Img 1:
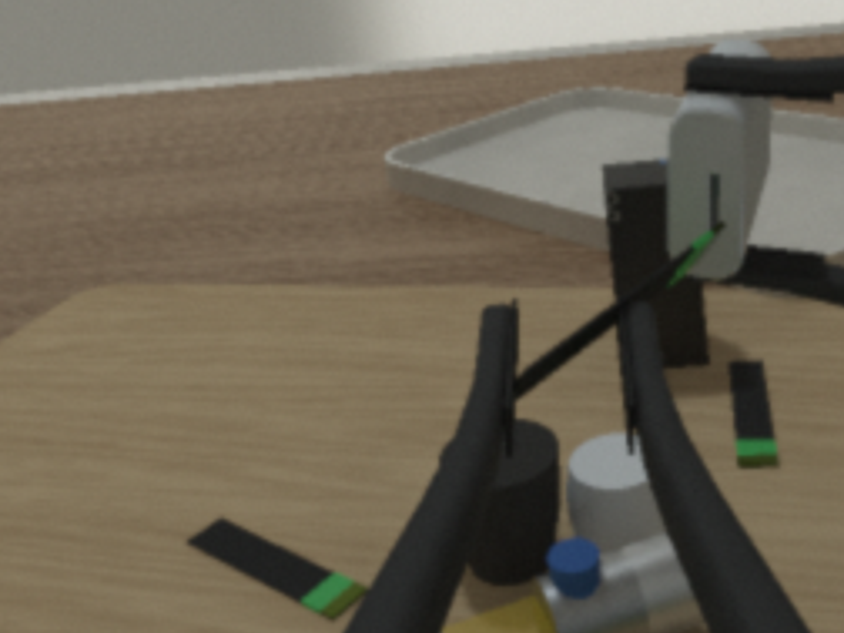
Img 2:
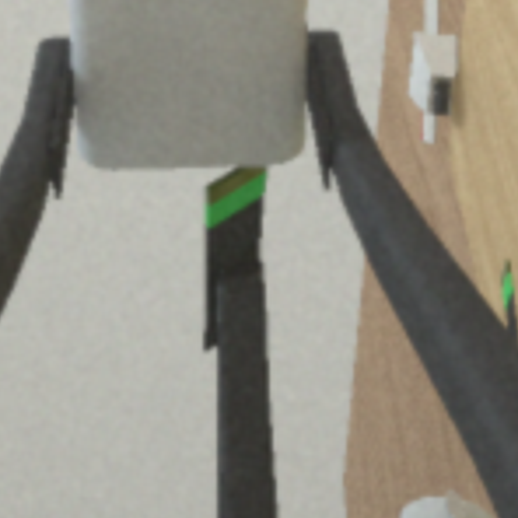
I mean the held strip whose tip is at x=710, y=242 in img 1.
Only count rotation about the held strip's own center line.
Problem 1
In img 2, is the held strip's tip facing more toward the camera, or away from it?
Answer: toward
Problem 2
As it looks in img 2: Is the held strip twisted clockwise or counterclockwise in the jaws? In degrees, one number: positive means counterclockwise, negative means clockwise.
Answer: 32
